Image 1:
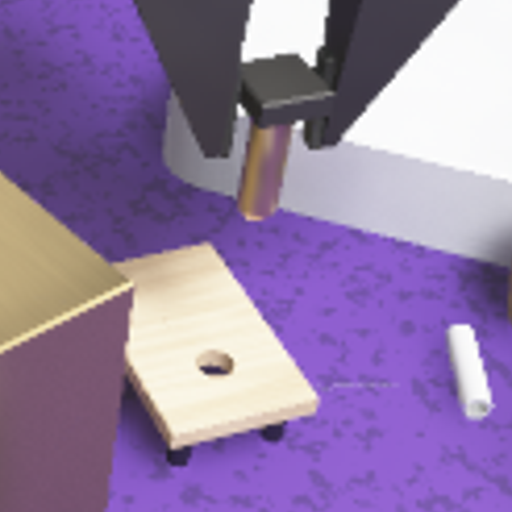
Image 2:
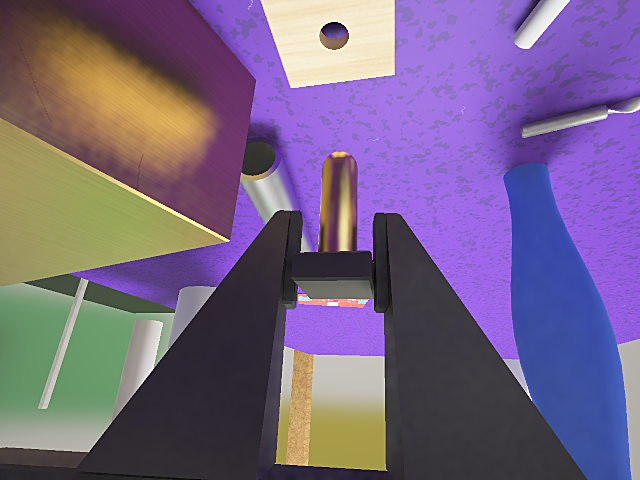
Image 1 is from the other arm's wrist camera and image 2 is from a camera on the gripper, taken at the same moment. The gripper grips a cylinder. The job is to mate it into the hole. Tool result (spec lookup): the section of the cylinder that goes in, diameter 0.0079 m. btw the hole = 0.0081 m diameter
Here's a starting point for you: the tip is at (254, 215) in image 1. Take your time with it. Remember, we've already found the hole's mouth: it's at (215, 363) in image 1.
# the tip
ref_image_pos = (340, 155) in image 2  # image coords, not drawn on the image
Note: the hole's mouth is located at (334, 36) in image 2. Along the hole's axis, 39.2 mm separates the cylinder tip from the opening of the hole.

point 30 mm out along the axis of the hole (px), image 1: (234, 253)
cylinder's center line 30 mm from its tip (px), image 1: (279, 84)
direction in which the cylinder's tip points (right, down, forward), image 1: [-0.03, 0.73, 0.68]
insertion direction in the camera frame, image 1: [-0.03, 0.73, 0.68]
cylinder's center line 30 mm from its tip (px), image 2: (336, 283)
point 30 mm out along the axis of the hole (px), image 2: (330, 122)
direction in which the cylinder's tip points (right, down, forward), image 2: [0.05, -0.92, 0.40]
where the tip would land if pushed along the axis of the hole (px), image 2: (343, 36)
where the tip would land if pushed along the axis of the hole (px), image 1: (227, 362)
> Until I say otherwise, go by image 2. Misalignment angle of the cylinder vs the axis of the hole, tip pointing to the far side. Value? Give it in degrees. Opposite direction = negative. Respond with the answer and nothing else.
0
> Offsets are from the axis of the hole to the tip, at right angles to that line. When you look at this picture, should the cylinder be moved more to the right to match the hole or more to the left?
left
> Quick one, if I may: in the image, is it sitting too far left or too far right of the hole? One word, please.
right
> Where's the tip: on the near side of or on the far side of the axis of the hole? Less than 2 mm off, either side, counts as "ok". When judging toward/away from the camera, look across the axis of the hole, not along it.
ok
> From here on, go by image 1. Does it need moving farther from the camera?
No.
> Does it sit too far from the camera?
Yes.
